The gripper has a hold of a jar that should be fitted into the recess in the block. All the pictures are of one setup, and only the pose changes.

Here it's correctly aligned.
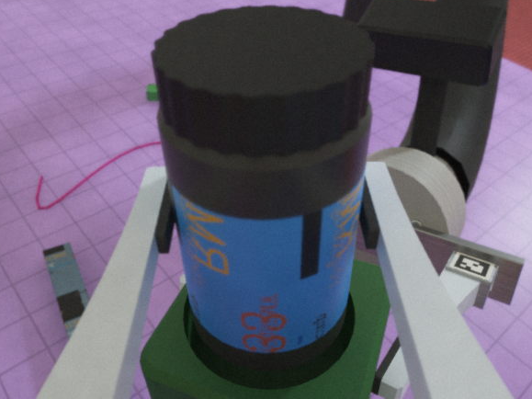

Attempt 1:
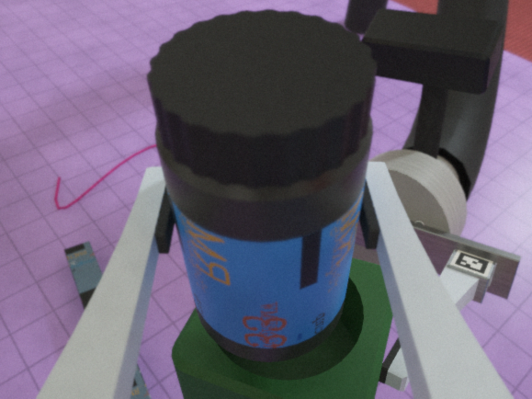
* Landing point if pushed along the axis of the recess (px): (270, 319)
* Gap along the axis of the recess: 13.6 mm

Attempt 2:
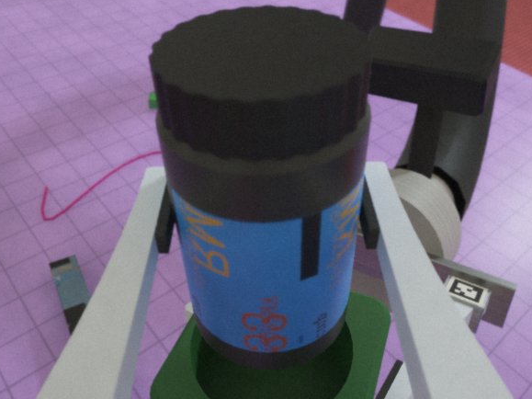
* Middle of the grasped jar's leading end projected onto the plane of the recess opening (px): (270, 334)
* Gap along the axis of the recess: 16.6 mm

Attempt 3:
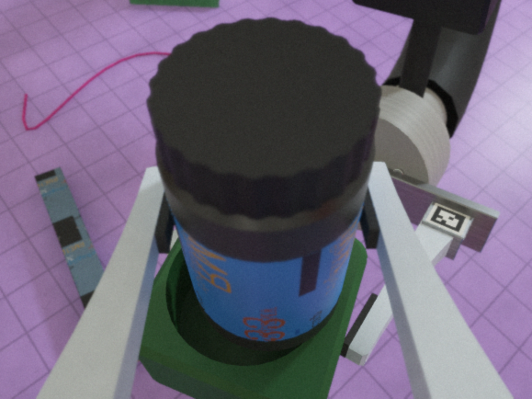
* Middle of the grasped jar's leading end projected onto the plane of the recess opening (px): (268, 282)
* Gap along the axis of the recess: 0.9 mm

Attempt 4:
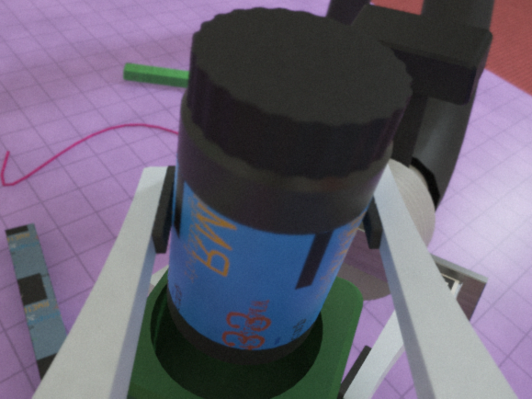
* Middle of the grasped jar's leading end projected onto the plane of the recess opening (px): (241, 303)
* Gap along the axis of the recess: 3.5 mm

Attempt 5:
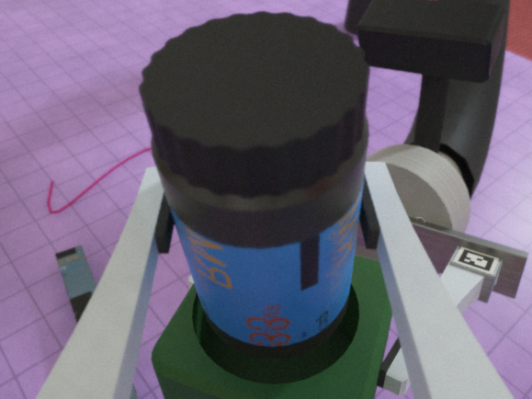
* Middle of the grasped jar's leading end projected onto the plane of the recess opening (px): (275, 296)
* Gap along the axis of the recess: 3.3 mm

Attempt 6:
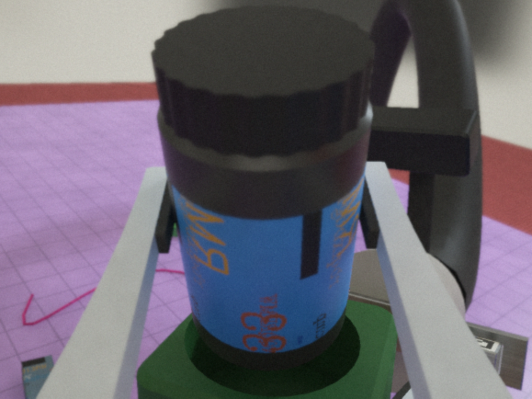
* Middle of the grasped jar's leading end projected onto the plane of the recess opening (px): (268, 325)
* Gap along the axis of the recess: 7.5 mm

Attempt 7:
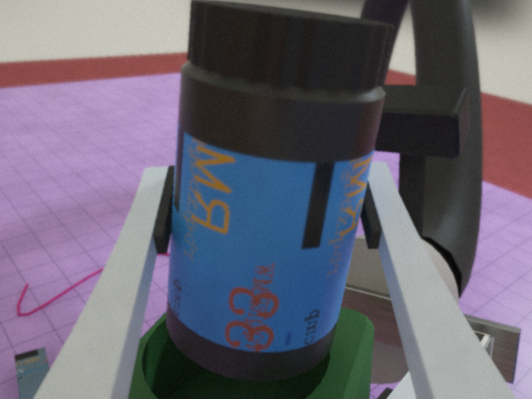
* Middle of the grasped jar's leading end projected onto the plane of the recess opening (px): (250, 344)
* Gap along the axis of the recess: 6.8 mm
